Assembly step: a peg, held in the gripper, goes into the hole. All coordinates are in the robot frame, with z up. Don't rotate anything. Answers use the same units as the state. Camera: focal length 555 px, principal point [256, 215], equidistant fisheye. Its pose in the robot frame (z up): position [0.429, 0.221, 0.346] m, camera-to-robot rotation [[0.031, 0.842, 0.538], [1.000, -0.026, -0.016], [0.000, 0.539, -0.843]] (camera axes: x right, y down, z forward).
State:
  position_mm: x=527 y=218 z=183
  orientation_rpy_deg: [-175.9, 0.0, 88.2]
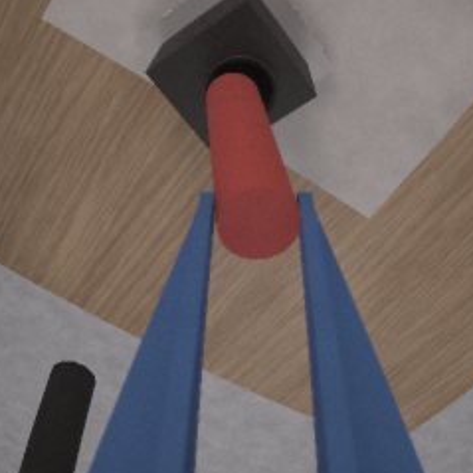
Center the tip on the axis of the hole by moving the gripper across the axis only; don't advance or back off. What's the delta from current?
x=-3 y=4 z=0
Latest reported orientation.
[-175.9, 0.0, 88.2]
